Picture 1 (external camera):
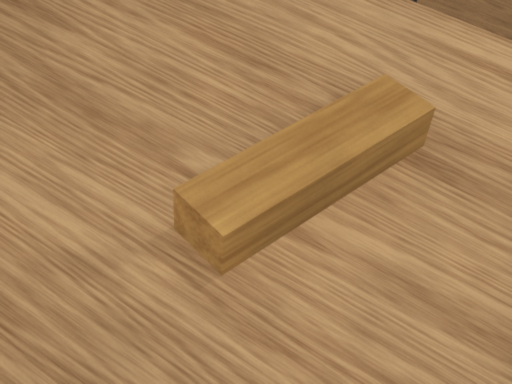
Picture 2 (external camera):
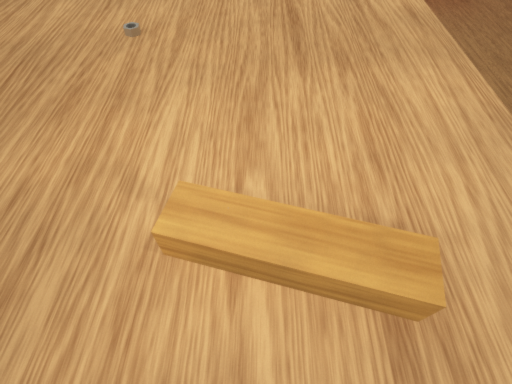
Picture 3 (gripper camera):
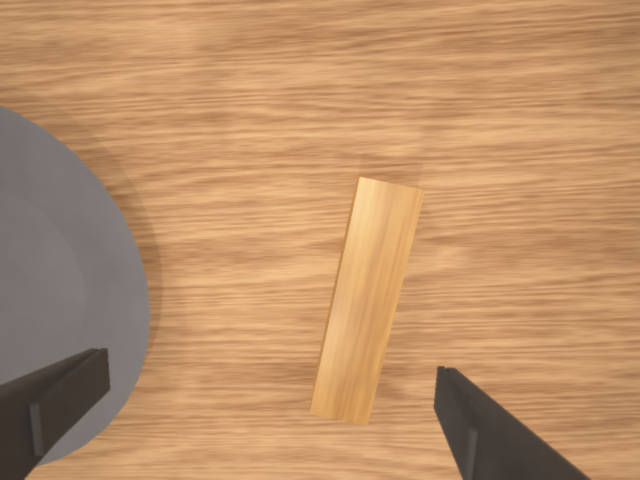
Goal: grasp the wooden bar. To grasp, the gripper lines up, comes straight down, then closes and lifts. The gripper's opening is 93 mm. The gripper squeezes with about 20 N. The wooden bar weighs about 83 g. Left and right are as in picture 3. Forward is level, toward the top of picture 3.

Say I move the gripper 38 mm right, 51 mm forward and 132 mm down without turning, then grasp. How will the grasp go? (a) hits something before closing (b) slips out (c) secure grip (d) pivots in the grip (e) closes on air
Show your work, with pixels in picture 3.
Open fingertips: [290, 178] and [448, 184]
Their height above the table: 5 mm
Way in: clear.
The fingers overlap it by 22 mm from their tips.
Width at the pads: 35 mm
Once gripped, the pads press on it head-on.
Weight: about 83 g
Center of mass: [362, 300], 70 mm horizontally from the middle of where it's gripped
The pads can hold that.
Answer: c

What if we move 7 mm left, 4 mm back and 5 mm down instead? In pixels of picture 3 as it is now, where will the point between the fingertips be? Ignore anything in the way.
[248, 381]

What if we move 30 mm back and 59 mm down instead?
[293, 369]

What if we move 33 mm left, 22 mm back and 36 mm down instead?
[201, 380]

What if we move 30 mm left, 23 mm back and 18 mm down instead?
[193, 409]

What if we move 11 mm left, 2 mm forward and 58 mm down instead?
[267, 301]

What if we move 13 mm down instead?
[276, 356]

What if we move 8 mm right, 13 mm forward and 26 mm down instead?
[306, 304]
